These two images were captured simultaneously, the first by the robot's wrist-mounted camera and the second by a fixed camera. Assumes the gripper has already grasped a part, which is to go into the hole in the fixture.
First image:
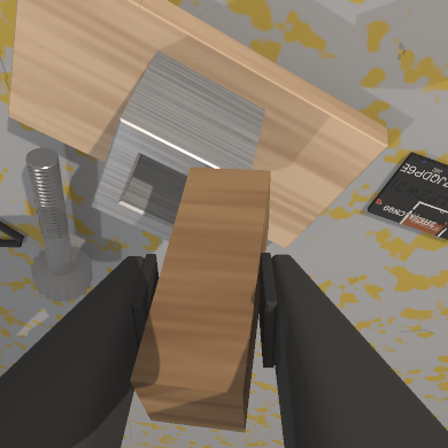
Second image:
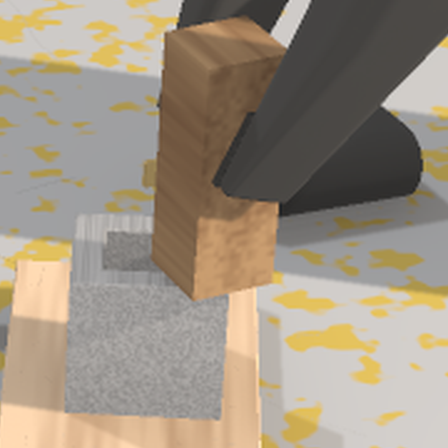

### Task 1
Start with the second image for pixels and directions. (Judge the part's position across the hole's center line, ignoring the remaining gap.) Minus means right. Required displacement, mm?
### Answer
12 mm
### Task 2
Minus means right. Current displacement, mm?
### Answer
-12 mm
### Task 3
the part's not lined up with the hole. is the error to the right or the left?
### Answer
to the right
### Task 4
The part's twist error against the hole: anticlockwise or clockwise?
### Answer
The twist error is anticlockwise.
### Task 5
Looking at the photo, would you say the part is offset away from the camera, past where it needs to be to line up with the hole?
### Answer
No
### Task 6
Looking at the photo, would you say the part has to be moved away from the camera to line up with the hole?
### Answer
Yes
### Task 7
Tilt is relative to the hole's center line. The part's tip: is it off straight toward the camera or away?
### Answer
Away, by 3°.
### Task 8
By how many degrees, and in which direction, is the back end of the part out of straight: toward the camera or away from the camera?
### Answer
3°, toward the camera
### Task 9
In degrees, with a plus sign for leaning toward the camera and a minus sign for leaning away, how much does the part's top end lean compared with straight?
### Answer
+3°
